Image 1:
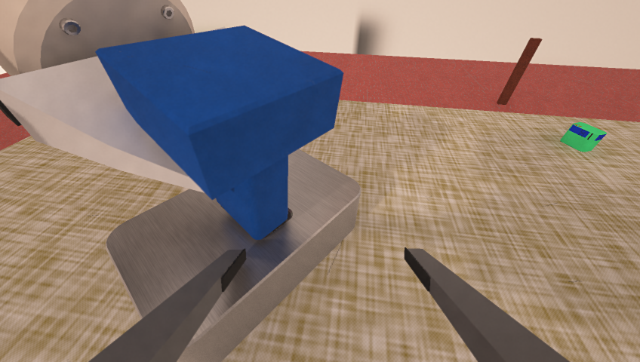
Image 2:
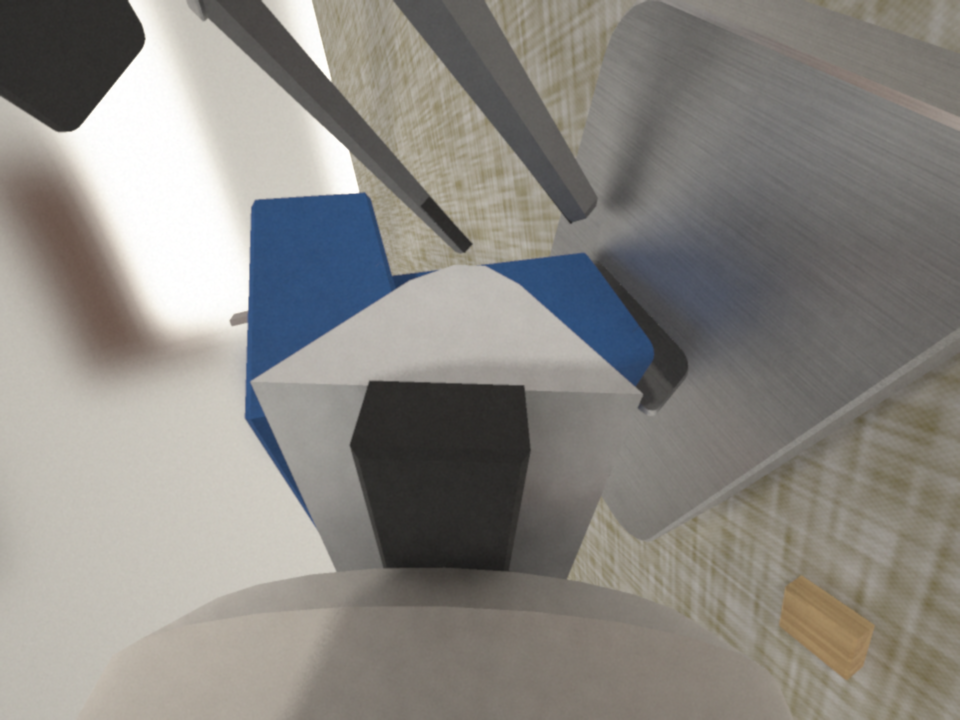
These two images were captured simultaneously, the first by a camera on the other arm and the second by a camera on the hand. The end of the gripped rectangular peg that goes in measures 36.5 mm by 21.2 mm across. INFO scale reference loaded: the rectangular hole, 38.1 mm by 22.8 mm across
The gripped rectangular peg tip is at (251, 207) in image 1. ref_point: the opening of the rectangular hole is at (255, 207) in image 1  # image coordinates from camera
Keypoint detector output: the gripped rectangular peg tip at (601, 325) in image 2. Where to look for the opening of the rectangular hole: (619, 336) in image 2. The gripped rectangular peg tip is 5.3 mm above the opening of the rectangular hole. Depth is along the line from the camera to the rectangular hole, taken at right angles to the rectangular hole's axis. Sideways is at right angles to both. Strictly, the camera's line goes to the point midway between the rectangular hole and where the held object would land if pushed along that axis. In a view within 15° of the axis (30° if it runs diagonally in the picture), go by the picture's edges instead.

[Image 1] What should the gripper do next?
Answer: Tilt the gripped rectangular peg's tail end 3° left and 7° away from the camera, pivoting on its tip. Move the gripped rectangular peg 1.9 mm right and 4.2 mm away from the camera. Then slide it straight in.
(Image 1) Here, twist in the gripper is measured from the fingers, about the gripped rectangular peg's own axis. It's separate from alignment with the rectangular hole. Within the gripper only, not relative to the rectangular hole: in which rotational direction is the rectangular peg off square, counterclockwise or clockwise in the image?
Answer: Clockwise
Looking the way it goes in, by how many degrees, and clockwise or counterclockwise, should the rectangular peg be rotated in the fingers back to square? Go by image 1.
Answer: It should be rotated 11° counterclockwise back to square.
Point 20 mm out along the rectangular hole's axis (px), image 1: (249, 180)
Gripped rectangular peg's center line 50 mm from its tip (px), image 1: (237, 128)
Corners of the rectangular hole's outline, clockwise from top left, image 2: (591, 257), (691, 364), (648, 417), (569, 317)
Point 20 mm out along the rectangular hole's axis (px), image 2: (555, 358)
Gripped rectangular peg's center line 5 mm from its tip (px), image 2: (583, 328)
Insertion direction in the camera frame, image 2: [0.90, -0.28, 0.33]
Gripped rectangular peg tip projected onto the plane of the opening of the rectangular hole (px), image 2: (617, 320)
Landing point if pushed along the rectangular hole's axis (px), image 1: (253, 214)
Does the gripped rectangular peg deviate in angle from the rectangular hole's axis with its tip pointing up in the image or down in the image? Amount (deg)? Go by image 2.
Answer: Down, 7°
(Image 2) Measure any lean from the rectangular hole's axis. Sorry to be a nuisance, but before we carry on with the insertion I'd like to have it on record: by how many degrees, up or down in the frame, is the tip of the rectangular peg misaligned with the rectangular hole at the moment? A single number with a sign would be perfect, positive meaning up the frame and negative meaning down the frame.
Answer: -7°
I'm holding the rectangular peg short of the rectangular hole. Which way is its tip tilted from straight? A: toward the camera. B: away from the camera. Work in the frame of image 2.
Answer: A
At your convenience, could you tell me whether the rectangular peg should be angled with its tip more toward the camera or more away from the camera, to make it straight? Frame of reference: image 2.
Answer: Away
